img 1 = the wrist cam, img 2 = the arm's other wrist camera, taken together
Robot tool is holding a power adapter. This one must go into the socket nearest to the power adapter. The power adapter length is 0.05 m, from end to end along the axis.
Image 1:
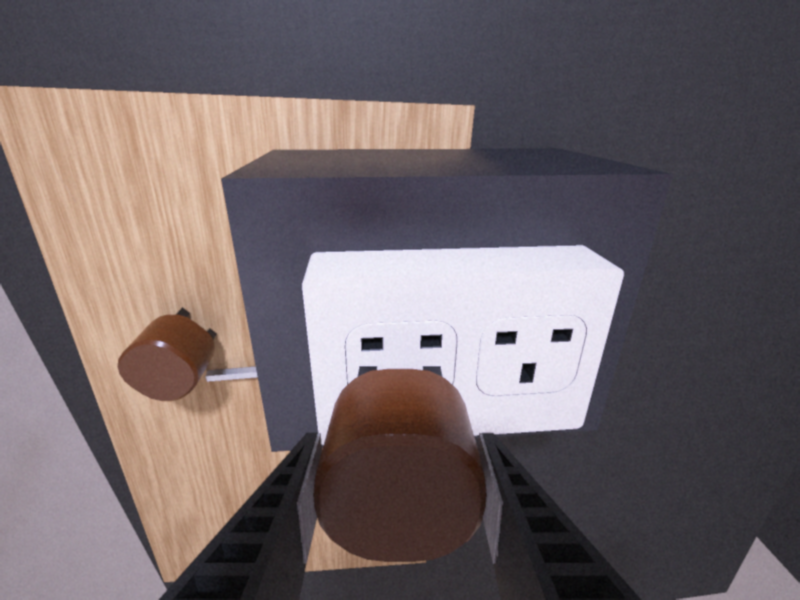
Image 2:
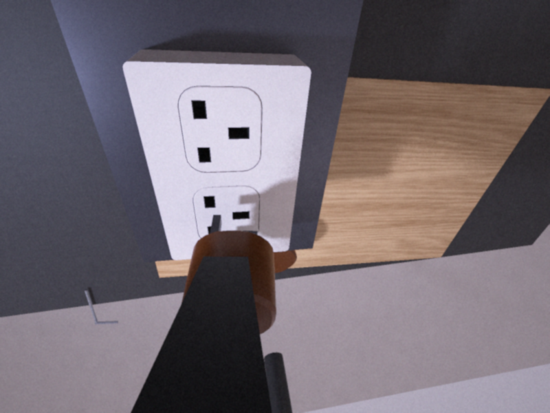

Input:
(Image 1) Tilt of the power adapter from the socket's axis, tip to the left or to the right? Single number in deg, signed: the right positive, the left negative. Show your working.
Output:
Tip at (399, 393)
30 mm back along its center line: (399, 451)
If it were straight, that would be at (409, 460)
The difference has a component of 8.1 px to the left
At about 3.45 px/mm, that's 8.1 / 3.45 = 2.3 mm
Its back end leans asin(2.3 / 30) = 4° that way, so its tip points to the right
Answer: 4
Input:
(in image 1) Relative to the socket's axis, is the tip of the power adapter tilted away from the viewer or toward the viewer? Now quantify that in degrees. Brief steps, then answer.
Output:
If it were straight, the power adapter would be seen about 40° from end-on
It's seen about 33° from end-on
Its back end leans 40 - 33 = 7° toward the viewer, so its tip points away from the viewer
Answer: 7° away
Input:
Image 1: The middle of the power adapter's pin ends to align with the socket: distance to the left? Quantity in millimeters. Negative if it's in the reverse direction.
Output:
-2.3
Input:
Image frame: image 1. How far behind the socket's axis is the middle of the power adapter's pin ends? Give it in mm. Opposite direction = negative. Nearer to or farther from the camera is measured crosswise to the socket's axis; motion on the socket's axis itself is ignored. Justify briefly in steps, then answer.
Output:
Image 1: tip at (399, 393), socket at (401, 364)
Image 2: tip at (236, 232), socket at (228, 216)
Let g be the gap along the axis, d the offset away from image 1's camera, and s the offset to the right in image 1
s ≈ -2.3 mm
In image 1 it looks 10.2 mm out along the axis: 0.58 g + 0.81 d + 0.01 s = 10.2
In image 2 it looks 9.1 mm out along the axis: 0.64 g - 0.11 d - 0.76 s = 9.1
Solving: g = 12.2 mm, d = 3.9 mm
Answer: 3.9
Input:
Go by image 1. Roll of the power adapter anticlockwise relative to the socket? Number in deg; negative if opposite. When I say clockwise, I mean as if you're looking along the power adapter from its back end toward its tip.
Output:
0
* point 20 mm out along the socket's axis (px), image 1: (407, 398)
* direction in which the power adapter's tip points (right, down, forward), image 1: [0.00, -0.33, 0.94]
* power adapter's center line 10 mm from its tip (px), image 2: (235, 246)
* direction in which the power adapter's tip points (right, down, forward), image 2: [-0.04, -0.69, 0.72]
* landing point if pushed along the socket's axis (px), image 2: (235, 218)
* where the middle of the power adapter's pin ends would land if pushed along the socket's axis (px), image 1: (397, 373)
